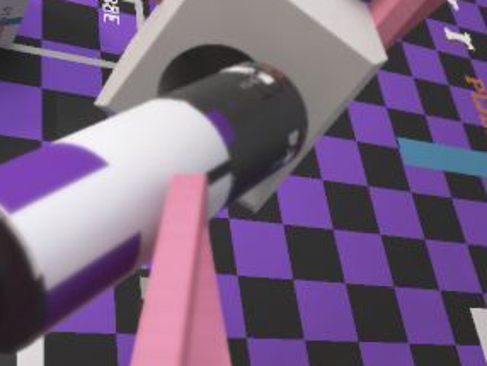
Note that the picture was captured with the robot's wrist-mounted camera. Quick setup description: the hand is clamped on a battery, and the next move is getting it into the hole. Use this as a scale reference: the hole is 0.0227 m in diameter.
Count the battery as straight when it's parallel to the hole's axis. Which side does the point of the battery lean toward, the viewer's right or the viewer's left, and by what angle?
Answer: The viewer's right, 27.0°
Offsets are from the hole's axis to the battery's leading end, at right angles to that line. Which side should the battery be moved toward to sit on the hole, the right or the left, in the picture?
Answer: left
